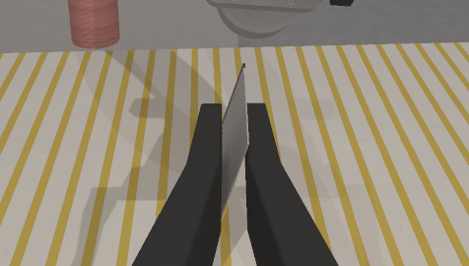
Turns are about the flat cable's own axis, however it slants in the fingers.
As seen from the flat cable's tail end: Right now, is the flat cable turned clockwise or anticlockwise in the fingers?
clockwise

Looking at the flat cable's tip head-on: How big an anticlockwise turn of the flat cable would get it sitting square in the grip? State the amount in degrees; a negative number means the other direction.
-19

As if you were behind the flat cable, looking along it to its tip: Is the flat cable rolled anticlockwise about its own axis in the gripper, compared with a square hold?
no

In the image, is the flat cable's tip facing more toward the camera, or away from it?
away

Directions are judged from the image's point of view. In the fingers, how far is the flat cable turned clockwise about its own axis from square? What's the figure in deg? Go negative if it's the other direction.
19
